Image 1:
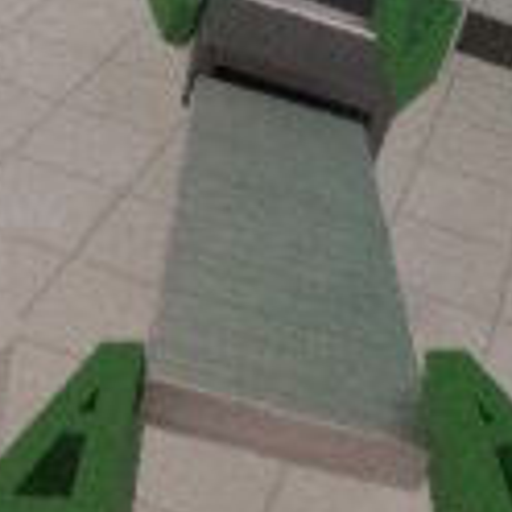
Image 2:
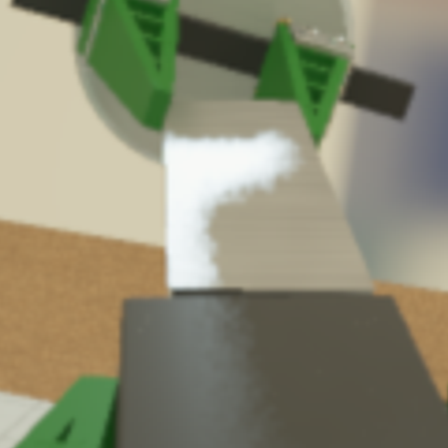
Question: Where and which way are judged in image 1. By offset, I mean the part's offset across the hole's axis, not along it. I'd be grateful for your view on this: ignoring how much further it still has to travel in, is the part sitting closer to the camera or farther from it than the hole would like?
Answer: closer
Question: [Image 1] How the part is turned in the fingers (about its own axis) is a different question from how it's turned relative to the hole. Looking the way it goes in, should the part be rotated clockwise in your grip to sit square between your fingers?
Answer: No
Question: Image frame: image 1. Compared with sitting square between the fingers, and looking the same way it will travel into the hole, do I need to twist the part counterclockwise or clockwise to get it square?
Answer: counterclockwise
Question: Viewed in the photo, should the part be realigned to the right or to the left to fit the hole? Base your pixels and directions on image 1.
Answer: Right
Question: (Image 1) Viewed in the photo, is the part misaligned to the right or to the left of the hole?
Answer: Left
